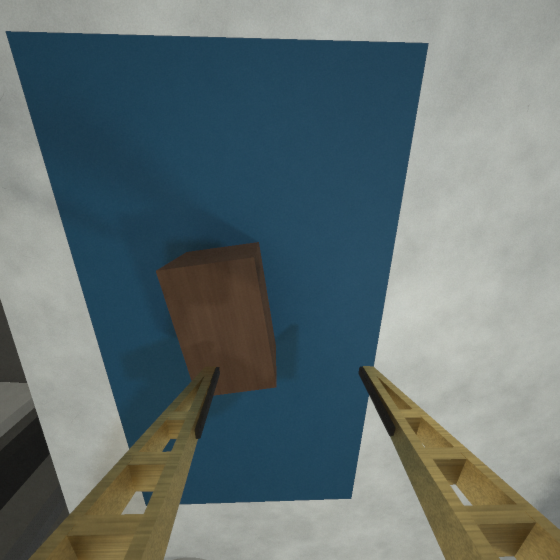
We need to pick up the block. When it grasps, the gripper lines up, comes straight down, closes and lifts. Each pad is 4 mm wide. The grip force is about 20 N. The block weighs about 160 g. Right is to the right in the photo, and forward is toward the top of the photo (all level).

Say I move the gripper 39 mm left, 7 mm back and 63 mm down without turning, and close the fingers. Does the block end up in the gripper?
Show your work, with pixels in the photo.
Open fingertips: (185, 318) and (275, 319)
Their height above the table: 27 mm
Way in: clear.
The fingers overlap it by 23 mm from their tips.
Width at the pads: 57 mm
Once gripped, the pads press on it about 10° from head-on.
Weight: about 160 g
Center of mass: (229, 316), 3 mm horizontally from the middle of where it's gripped
The pads can hold that.
Answer: Yes.
